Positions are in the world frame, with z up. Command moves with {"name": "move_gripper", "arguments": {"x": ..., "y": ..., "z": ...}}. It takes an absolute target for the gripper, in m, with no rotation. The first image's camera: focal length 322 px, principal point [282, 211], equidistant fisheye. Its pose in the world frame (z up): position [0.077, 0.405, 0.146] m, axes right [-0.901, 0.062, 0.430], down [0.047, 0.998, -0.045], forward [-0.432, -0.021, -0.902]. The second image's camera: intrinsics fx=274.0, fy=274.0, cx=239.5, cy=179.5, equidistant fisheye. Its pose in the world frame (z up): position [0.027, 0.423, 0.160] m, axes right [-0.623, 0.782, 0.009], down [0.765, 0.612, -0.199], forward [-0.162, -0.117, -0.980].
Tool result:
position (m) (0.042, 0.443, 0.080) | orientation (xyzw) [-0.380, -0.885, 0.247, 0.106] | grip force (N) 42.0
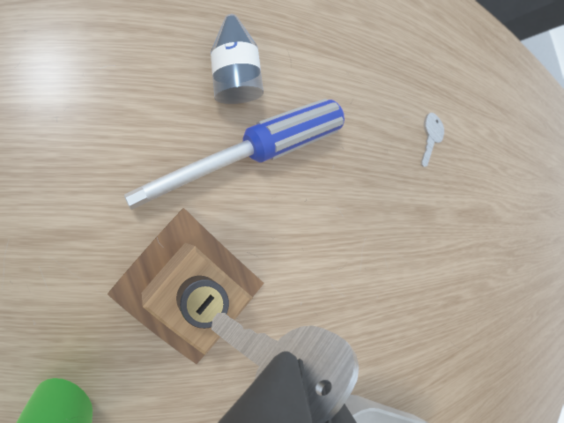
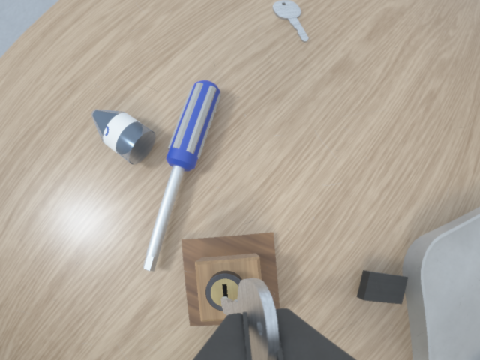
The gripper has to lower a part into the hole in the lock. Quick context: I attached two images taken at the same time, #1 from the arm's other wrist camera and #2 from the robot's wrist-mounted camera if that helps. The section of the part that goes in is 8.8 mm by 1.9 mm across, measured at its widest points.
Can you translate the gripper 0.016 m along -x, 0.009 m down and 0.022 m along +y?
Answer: {"name": "move_gripper", "arguments": {"x": 0.026, "y": 0.465, "z": 0.071}}
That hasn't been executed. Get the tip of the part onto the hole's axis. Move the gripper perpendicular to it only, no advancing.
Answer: {"name": "move_gripper", "arguments": {"x": 0.042, "y": 0.443, "z": 0.080}}
